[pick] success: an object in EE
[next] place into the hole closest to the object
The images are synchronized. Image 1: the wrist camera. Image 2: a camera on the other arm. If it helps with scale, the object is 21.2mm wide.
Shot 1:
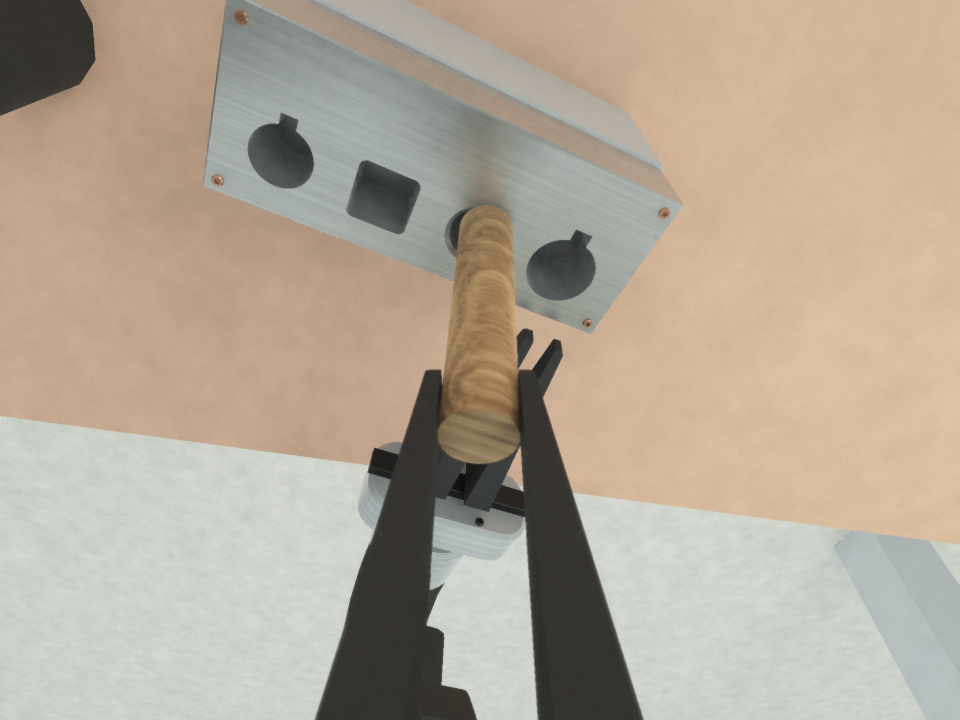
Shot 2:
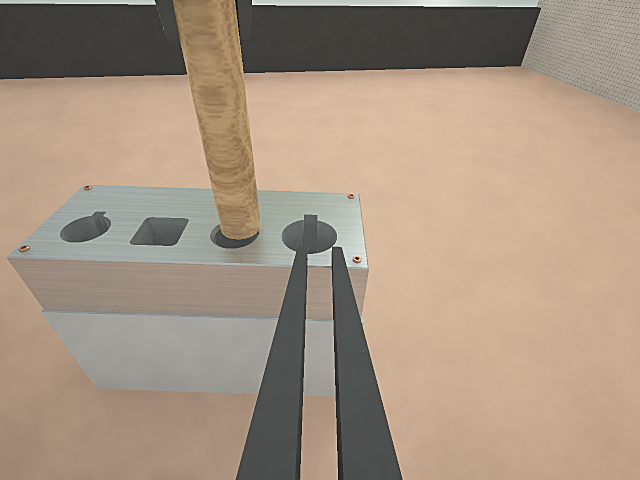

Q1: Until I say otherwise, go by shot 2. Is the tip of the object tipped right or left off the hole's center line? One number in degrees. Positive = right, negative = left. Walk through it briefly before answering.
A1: Tip at [241, 226]
50 mm back along its center line: [226, 138]
If it were straight, that would be at [227, 136]
The difference has a component of 1.7 px left
At about 2.31 px/mm, that's 1.7 / 2.31 = 0.7 mm
Its tail end leans asin(0.7 / 50) = 1° that way, so its tip points right
Final answer: 1
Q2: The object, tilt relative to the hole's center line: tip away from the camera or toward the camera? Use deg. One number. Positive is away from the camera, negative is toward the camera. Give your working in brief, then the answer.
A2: Tip at [241, 226]
50 mm back along its center line: [226, 138]
If it were straight, that would be at [227, 136]
The difference has a component of 1.7 px toward the camera
At about 0.89 px/mm, that's 1.7 / 0.89 = 1.9 mm
Its tail end leans asin(1.9 / 50) = 2° that way, so its tip points away from the camera
Final answer: 2
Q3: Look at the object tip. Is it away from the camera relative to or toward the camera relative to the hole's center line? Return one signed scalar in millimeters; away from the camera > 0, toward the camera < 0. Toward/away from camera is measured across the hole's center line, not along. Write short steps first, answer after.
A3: Shot 2: tip at [241, 226], hole at [234, 233]
Shot 1: tip at [486, 229], hole at [475, 236]
Let g be the gap along the axis, d the offset away from shot 2's camera, and s the offset to the right in shot 2
s ≈ 3.7 mm
In shot 2 it looks 3.1 mm out along the axis: 0.8 g + 0.6 d - 0.01 s = 3.1
In shot 1 it looks -2.8 mm out along the axis: 0.45 g - 0.89 d + 0.09 s = -2.8
Solving: g = 0.9 mm, d = 4.0 mm
Final answer: 4.0
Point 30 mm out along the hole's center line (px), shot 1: [474, 275]
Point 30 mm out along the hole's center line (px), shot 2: [226, 182]
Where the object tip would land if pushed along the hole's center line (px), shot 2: [241, 227]
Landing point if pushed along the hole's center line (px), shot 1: [486, 228]
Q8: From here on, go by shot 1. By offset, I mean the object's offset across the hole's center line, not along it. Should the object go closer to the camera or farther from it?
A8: Farther
